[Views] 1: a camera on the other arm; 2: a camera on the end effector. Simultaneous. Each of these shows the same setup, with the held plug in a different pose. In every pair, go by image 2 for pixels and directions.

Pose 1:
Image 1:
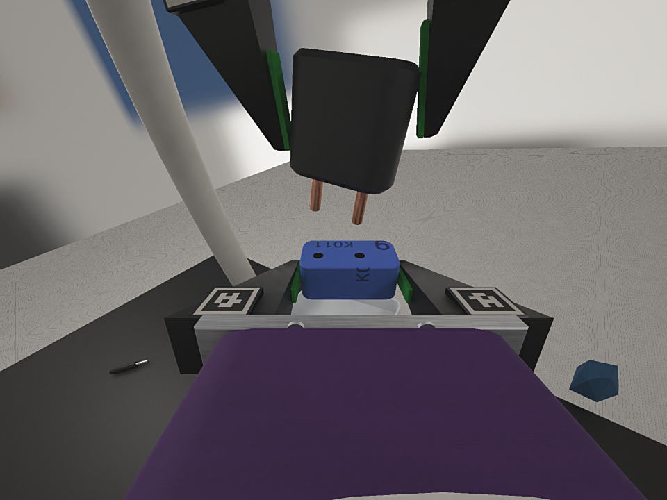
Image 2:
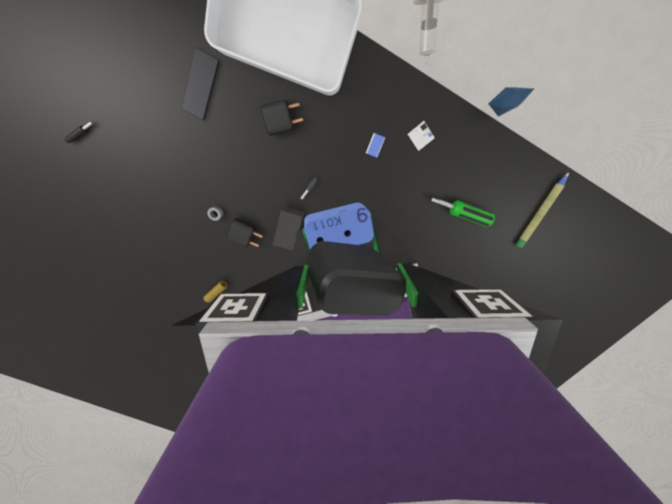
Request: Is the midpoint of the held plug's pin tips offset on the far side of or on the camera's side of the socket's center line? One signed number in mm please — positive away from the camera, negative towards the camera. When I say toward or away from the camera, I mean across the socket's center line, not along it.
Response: 1

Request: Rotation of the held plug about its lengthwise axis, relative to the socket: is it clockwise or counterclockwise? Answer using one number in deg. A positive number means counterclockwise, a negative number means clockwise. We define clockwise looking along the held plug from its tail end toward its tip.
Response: -24

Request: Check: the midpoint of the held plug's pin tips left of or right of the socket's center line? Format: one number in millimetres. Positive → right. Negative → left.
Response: -2

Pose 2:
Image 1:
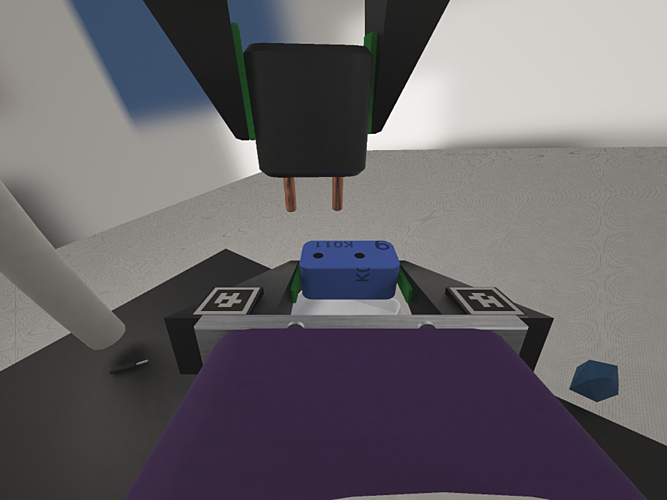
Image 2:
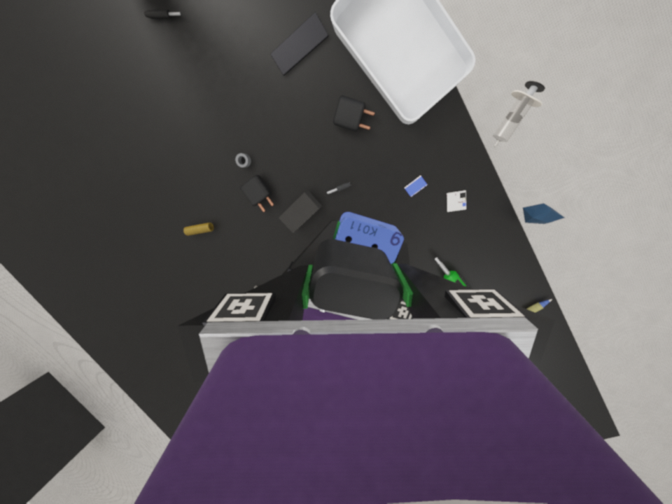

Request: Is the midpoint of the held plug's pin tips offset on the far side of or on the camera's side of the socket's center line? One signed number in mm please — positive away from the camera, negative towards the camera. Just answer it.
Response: -6

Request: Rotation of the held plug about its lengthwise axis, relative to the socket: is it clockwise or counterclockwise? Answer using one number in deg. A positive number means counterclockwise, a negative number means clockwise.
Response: 4

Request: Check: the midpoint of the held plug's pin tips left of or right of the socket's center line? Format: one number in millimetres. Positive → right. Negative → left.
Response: -9

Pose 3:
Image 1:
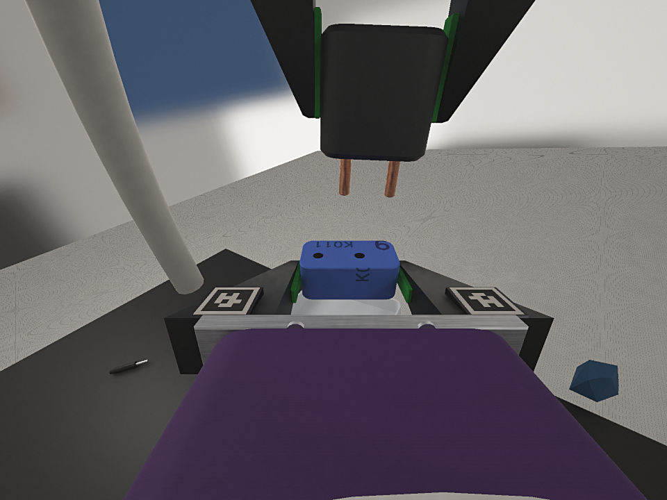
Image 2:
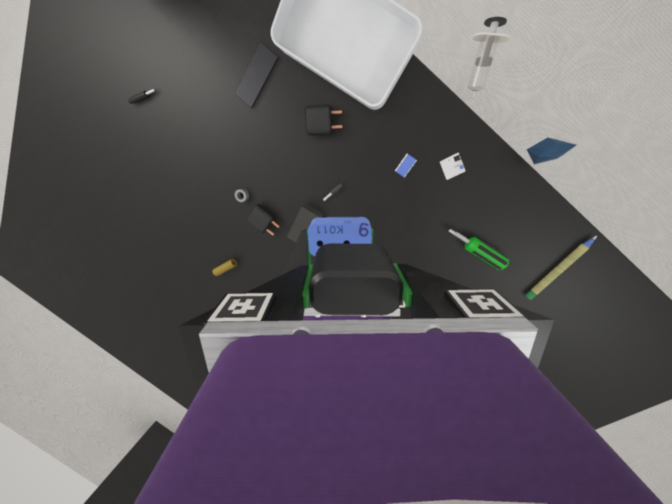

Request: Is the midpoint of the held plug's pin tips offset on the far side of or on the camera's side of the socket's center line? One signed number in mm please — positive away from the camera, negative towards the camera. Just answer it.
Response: -6

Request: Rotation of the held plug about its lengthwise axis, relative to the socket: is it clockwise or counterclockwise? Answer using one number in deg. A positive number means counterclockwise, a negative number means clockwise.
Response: -2

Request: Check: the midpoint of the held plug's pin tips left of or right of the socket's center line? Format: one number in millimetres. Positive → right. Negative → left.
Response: 11

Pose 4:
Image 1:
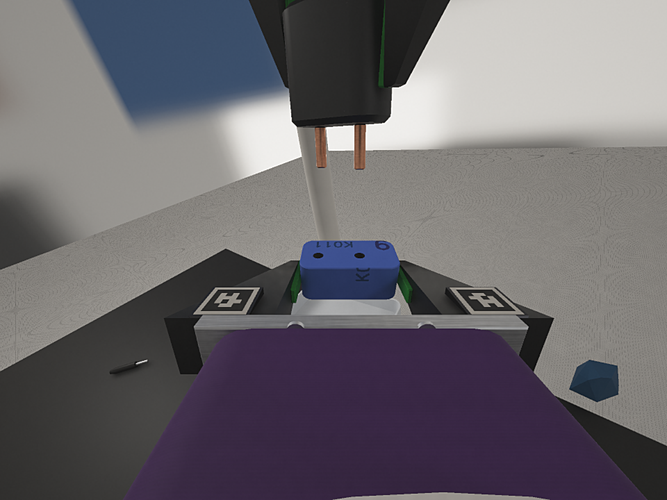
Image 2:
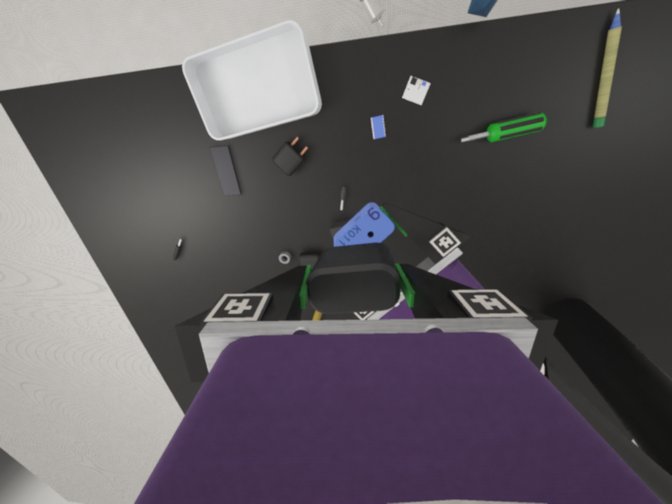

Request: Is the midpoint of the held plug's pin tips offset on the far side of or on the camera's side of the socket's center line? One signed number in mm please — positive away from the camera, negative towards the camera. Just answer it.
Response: -7

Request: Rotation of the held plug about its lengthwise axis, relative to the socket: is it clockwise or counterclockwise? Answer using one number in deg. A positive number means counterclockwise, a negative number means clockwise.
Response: -36

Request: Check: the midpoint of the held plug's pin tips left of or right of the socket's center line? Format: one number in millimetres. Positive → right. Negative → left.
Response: -4
